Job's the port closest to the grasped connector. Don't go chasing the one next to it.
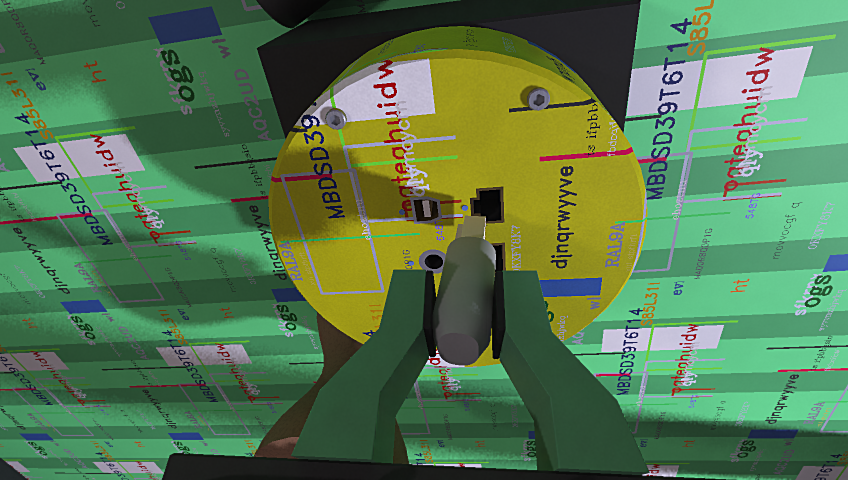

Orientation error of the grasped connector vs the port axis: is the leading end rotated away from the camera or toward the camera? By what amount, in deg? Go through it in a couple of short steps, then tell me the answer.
Leading end at (475, 230)
30 mm back along its center line: (466, 292)
If it were straight, that would be at (475, 292)
The difference has a component of 0.1 px away from the camera
At about 2.82 px/mm, that's 0.1 / 2.82 = 0.0 mm
Its tail end leans asin(0.0 / 30) = 0° that way
So: 0 degrees
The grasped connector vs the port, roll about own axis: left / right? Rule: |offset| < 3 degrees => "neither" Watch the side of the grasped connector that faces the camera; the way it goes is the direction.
Right
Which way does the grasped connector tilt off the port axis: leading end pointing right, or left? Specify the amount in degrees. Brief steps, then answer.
Leading end at (475, 230)
30 mm back along its center line: (466, 292)
If it were straight, that would be at (475, 292)
The difference has a component of 9.6 px left
At about 3.74 px/mm, that's 9.6 / 3.74 = 2.6 mm
Its tail end leans asin(2.6 / 30) = 5° that way, so its leading end points right
So: 5 degrees right
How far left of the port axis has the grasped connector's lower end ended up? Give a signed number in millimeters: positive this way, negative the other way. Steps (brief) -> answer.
Leading end at (475, 230), port at (490, 205)
Gap along the axis ≈ 7.9 mm
Pushed straight in, it lands at (475, 218)
Its miss has a component of 15.9 px left
Scale that way ≈ 3.02 px/mm
Offset = 15.9 / 3.02 = 5.3 mm
So: 5.3
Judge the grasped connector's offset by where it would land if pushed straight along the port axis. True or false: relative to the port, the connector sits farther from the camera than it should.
True
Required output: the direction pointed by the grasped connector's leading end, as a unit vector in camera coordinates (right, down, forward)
[0.17, -0.57, 0.80]
